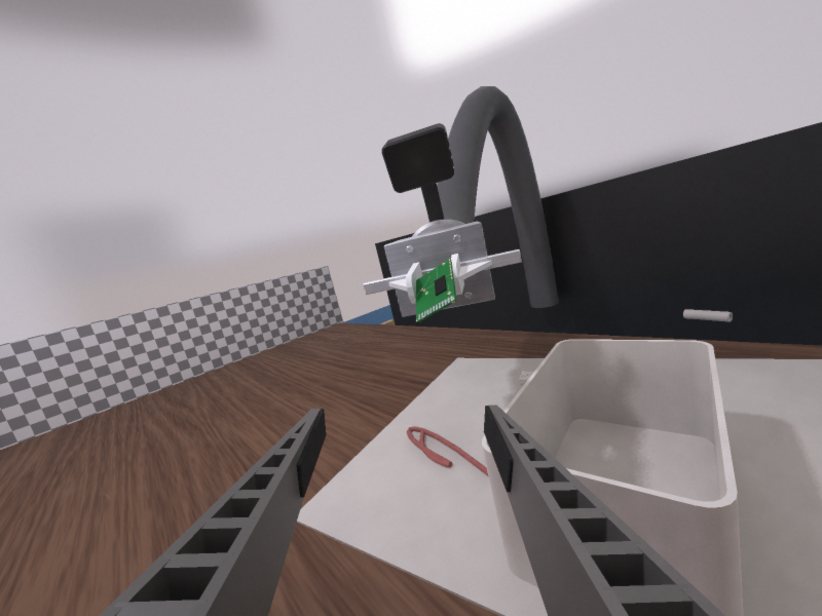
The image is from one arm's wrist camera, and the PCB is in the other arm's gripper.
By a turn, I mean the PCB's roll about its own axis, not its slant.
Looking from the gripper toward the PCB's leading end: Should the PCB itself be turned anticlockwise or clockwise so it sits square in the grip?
anticlockwise
